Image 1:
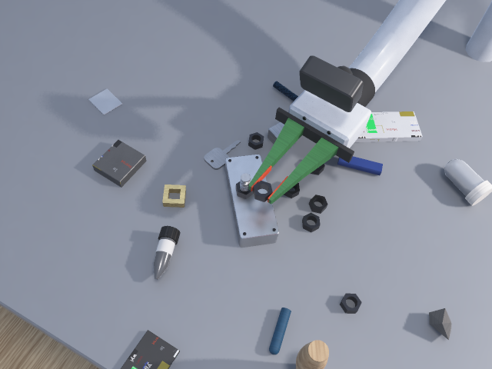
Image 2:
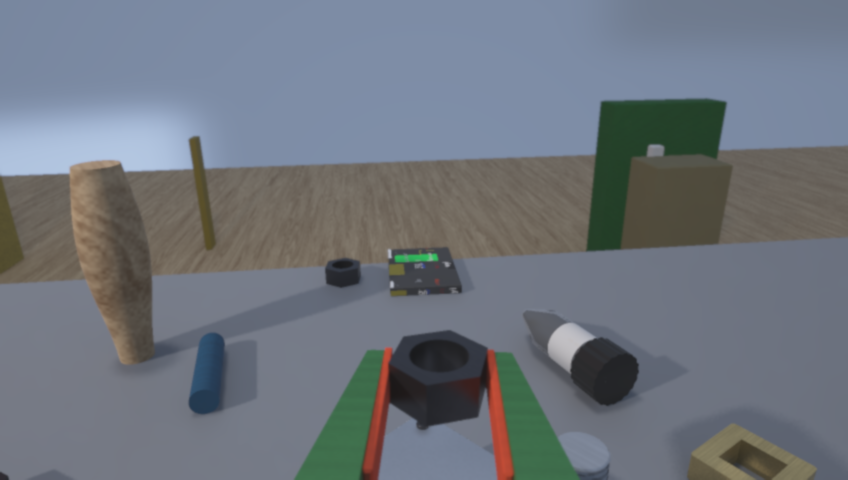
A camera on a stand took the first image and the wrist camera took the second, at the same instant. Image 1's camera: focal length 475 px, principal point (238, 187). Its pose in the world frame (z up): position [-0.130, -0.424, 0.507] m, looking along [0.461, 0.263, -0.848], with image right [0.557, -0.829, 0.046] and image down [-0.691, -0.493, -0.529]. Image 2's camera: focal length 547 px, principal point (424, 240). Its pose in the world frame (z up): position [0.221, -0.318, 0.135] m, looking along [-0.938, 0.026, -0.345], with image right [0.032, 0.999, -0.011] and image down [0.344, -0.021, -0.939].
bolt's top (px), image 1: (245, 177)
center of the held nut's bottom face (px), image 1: (262, 193)
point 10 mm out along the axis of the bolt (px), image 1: (246, 172)
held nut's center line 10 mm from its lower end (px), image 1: (263, 188)
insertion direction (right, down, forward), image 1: [-0.05, 0.53, 0.85]
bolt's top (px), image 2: (581, 449)
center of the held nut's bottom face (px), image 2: (438, 395)
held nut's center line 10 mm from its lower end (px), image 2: (439, 355)
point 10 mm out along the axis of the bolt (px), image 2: (585, 409)
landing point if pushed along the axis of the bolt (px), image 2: (438, 418)
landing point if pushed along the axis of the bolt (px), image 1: (261, 196)
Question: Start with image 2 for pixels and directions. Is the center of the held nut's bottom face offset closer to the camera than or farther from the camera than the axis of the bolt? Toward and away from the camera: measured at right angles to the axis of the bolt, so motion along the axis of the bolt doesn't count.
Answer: farther
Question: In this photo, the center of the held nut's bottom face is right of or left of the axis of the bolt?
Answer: left
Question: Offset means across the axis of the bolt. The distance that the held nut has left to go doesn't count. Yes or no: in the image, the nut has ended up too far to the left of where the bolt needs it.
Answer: Yes
